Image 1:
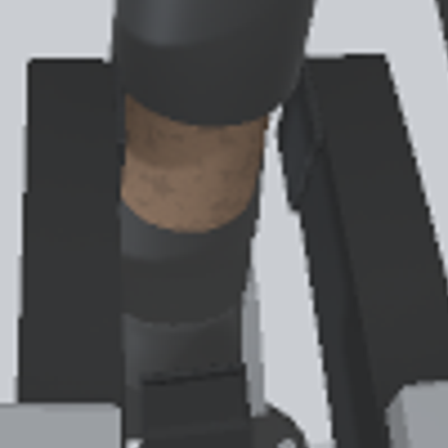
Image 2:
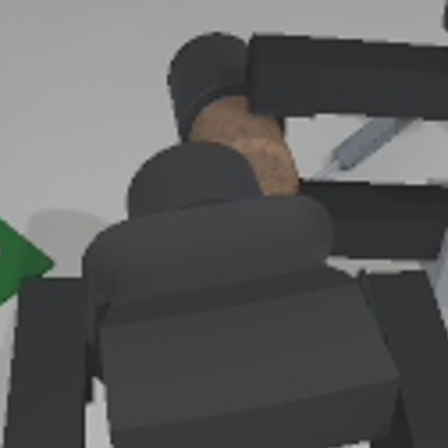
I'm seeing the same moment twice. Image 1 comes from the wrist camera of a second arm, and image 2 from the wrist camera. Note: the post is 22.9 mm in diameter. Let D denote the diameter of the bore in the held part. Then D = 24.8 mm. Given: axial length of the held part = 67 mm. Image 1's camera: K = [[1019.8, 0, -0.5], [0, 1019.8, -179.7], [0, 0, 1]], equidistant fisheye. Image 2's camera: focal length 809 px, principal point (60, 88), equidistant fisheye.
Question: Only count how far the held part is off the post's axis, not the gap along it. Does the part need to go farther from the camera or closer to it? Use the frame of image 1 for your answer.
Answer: Closer to the camera, by 13 mm.
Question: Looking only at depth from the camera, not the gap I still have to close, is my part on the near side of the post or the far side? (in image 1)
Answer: It's on the far side.
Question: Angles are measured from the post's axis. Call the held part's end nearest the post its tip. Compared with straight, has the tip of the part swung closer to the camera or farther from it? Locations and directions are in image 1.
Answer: farther
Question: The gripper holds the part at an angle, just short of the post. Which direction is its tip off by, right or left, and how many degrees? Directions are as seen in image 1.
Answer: Left, 6 degrees
